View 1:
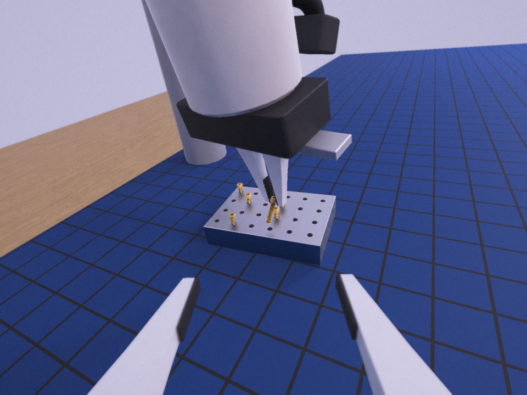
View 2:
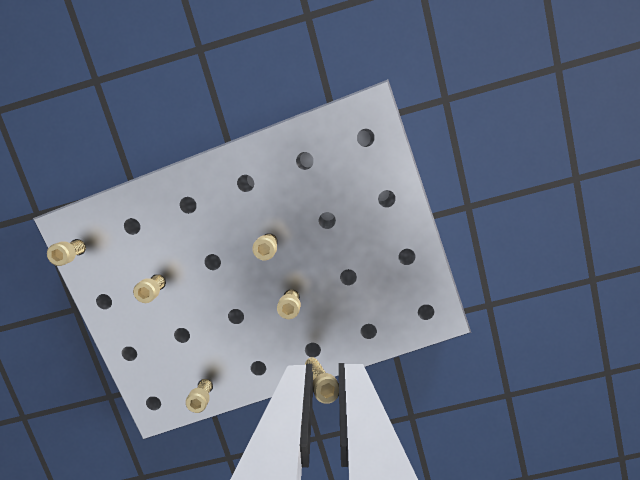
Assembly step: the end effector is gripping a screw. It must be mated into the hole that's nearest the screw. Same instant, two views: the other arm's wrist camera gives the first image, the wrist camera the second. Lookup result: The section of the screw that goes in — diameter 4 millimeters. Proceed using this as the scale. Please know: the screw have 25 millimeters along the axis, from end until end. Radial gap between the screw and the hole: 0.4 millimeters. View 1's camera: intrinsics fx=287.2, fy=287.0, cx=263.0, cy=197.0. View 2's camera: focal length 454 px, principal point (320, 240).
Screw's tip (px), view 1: (268, 222)
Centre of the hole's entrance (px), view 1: (269, 228)
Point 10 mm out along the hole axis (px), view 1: (268, 219)
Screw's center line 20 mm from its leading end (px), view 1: (273, 202)
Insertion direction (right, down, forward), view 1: [0.11, 0.85, 0.52]
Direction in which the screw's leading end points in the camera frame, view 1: [-0.19, 0.85, 0.49]
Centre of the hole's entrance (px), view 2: (312, 350)
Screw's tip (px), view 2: (311, 364)
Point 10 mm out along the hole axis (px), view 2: (311, 365)
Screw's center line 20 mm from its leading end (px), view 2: (324, 384)
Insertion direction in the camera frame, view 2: [0.03, -0.20, 0.98]
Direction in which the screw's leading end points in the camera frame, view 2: [-0.17, 0.02, 0.99]
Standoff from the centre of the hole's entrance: 8 mm
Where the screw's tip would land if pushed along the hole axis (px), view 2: (312, 352)
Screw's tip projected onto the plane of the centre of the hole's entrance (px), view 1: (269, 229)
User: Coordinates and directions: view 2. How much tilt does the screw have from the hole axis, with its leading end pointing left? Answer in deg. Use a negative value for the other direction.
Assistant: +10
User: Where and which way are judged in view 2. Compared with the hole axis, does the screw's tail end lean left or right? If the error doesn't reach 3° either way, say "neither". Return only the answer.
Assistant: Right
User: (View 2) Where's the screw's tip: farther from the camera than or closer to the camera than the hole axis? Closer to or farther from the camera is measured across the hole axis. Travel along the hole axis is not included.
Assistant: Farther
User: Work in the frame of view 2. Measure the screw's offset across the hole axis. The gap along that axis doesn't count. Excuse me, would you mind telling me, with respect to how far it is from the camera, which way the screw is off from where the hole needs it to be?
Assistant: Too far from the camera
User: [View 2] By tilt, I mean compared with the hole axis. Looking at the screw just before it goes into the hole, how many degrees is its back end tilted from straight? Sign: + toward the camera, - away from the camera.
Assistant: +14°
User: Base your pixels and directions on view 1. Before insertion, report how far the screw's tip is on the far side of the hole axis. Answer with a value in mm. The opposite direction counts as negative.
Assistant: -1
